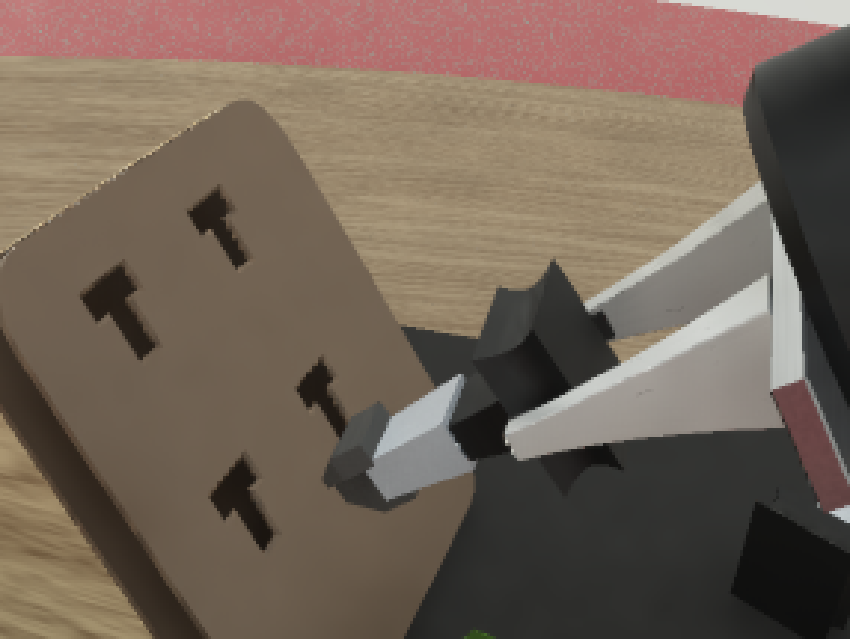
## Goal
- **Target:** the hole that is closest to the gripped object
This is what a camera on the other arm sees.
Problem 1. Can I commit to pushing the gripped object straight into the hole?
No. Tilt the gripped object's tail end 6° toward the bottom of the picture, pivoting on its tip. Roll it 3° clockwise, as seen from its tail end. Shift the gripped object 1.4 mm toward the top of the picture and 7.1 mm to the far side. Then guide it straight in.
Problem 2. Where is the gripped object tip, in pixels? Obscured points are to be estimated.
(337, 484)
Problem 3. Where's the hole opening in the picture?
(250, 509)
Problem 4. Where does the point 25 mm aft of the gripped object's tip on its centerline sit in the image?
(432, 437)
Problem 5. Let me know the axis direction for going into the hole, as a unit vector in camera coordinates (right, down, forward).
[-0.76, 0.29, 0.59]
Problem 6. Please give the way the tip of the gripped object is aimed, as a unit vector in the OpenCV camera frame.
[-0.73, 0.38, 0.56]
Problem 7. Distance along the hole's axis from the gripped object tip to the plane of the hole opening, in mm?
28.6 mm
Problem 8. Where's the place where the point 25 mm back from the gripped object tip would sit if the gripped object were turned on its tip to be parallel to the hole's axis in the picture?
(435, 448)
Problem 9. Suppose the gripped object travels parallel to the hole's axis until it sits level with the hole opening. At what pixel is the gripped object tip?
(235, 521)
